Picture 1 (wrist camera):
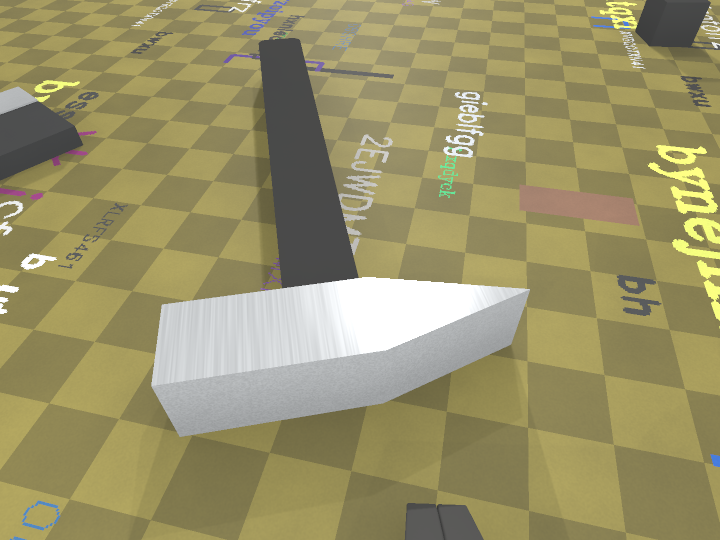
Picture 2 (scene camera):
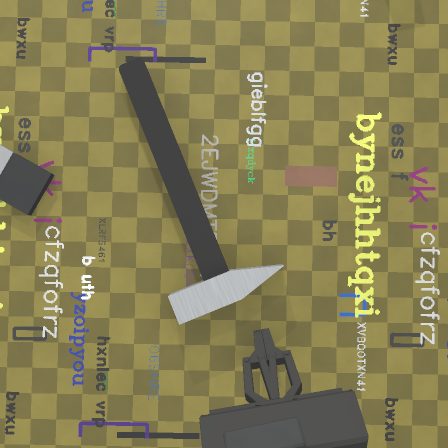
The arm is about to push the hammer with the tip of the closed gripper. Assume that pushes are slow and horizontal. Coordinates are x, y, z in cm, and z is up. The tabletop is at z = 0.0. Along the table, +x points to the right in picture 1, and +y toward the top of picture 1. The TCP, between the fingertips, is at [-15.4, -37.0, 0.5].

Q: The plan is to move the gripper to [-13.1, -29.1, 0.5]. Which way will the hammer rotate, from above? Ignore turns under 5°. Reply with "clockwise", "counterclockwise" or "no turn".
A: counterclockwise

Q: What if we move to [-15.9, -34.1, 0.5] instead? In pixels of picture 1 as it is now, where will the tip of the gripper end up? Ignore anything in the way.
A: [412, 428]
